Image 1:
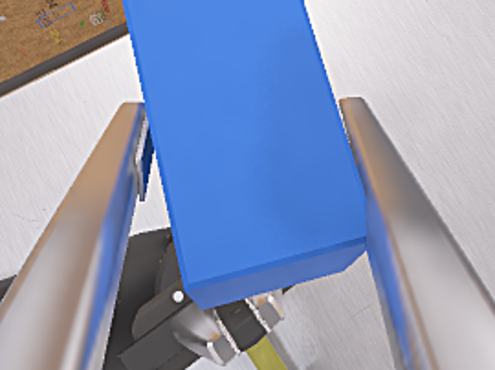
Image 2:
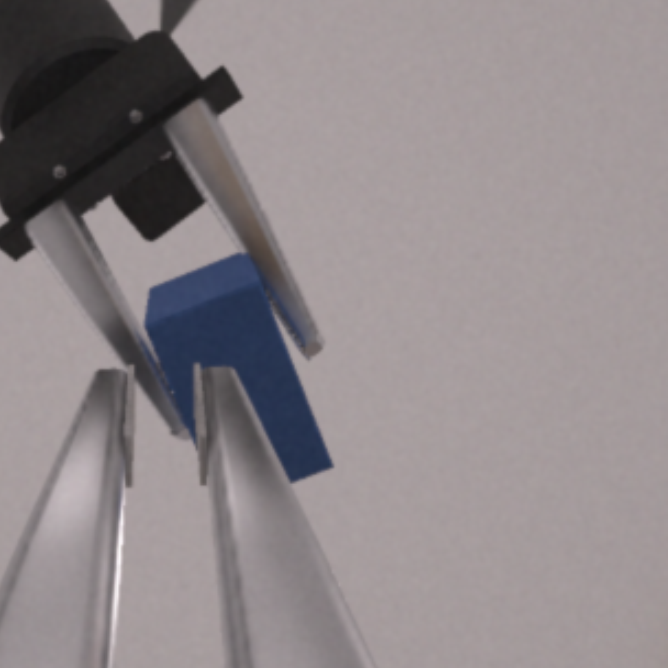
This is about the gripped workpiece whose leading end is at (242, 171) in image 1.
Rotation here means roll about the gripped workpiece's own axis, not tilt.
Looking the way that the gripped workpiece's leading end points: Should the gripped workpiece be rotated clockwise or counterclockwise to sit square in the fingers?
clockwise
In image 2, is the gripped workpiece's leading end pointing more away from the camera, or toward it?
toward
